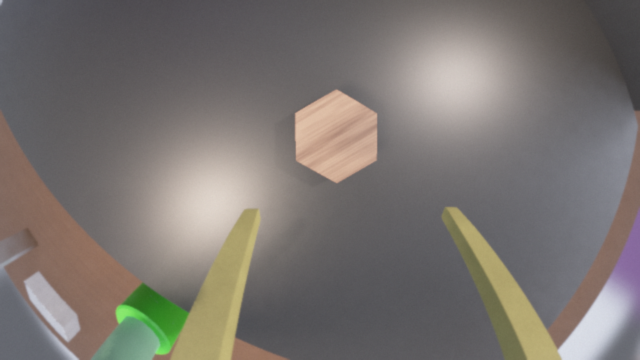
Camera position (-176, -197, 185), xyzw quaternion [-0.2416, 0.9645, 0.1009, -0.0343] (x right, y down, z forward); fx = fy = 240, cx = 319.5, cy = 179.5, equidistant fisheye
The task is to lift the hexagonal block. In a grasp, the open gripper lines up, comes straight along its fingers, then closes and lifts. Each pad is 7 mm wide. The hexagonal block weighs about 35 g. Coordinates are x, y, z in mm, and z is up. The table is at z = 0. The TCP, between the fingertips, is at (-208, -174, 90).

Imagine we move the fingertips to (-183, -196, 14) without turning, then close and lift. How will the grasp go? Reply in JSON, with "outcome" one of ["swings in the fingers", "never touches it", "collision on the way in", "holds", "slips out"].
{"outcome": "holds"}
